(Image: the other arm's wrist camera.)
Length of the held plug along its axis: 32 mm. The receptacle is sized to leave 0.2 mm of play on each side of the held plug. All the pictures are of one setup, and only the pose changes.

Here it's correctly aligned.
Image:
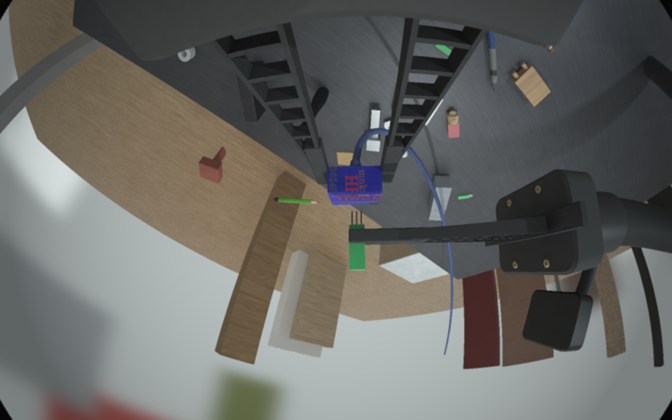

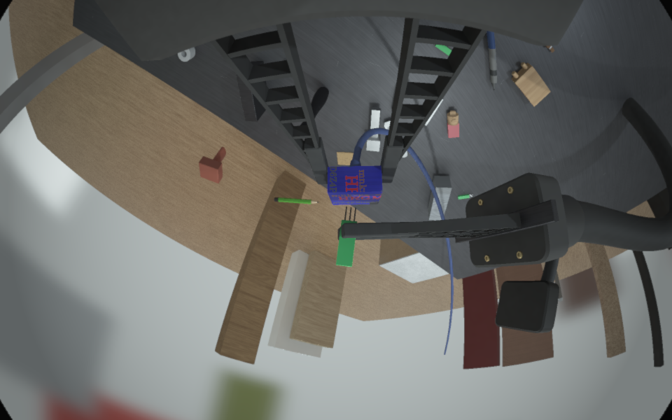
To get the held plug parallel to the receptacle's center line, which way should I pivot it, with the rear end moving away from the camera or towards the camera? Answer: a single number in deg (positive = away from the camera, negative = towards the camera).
0
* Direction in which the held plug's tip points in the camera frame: [0.13, -0.97, 0.20]

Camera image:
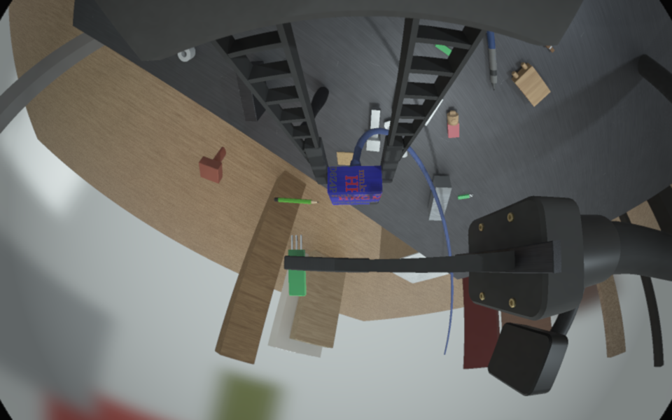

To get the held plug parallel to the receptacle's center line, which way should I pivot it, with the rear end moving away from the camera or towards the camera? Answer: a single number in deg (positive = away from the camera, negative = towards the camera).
-2
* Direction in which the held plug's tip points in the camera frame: [-0.03, -0.98, 0.18]
